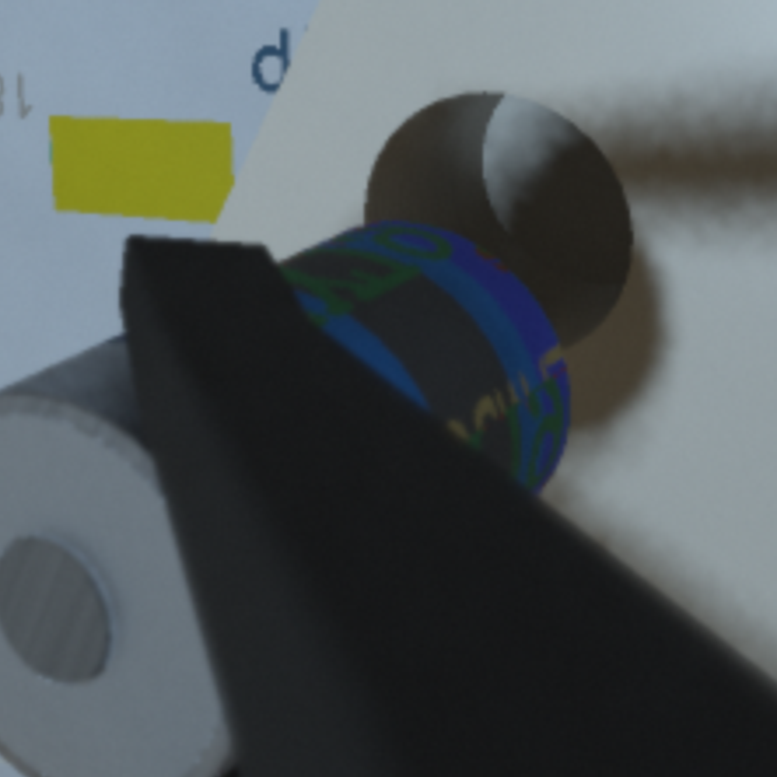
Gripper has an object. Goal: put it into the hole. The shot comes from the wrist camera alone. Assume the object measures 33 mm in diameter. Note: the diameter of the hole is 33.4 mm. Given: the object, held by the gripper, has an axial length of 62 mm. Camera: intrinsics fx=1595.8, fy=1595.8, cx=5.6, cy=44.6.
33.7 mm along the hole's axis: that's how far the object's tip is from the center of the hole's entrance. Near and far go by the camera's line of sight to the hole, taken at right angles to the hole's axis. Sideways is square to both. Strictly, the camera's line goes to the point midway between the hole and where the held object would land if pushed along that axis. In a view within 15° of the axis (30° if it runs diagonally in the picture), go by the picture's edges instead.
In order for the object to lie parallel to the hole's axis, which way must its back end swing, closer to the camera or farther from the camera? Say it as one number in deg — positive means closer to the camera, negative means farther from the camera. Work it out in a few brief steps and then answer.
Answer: If it were straight, the object would be seen about 28° from end-on
It's seen about 32° from end-on
Its back end leans 32 - 28 = 4° farther from the camera, so its tip points closer to the camera
Final answer: +4
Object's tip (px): (416, 374)
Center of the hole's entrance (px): (491, 227)
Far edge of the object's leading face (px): (307, 438)
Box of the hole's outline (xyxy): [364, 93, 632, 360]
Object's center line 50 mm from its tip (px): (141, 551)
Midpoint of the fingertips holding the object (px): (169, 487)
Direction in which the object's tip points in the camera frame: [0.64, -0.13, 0.76]
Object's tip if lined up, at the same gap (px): (379, 288)
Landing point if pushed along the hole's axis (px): (524, 300)
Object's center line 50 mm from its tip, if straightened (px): (172, 541)
